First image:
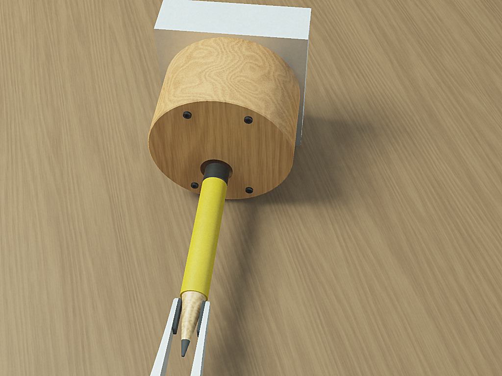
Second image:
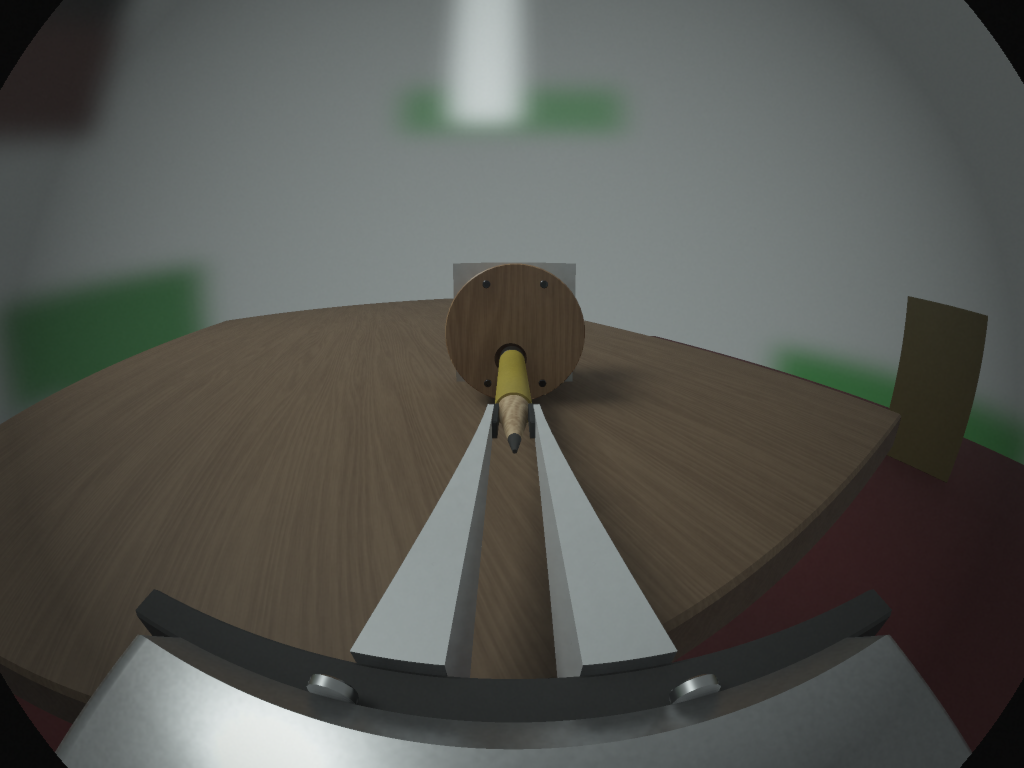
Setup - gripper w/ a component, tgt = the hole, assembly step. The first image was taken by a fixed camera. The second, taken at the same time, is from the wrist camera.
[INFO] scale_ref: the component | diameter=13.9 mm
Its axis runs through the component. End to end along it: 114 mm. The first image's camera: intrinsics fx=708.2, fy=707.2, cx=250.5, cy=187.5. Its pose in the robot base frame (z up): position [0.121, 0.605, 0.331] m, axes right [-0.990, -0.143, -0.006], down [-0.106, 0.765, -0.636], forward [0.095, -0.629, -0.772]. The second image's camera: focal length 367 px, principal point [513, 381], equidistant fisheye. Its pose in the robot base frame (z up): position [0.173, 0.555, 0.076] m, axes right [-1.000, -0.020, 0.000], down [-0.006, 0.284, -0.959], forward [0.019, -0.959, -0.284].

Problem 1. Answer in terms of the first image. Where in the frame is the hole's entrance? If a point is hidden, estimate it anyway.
[216, 170]
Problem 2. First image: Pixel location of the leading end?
[217, 169]
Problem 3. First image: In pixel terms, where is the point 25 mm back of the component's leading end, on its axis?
[211, 204]
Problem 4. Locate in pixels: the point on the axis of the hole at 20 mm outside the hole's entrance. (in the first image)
[211, 197]
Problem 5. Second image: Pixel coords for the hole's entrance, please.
[510, 359]
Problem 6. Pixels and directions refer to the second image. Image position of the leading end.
[511, 357]
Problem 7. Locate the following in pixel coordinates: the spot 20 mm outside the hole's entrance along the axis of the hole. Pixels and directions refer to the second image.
[510, 367]
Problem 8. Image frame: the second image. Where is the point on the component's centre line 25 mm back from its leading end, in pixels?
[512, 368]
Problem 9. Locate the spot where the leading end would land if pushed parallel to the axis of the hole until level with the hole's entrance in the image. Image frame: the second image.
[511, 357]
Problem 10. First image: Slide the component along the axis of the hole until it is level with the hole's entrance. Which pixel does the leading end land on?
[217, 169]
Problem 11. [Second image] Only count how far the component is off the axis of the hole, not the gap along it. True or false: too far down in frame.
False
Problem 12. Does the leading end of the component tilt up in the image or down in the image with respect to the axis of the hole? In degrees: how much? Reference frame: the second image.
0°
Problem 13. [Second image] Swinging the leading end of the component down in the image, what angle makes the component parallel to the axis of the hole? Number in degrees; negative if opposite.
0
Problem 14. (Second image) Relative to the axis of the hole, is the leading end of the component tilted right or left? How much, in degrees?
0°
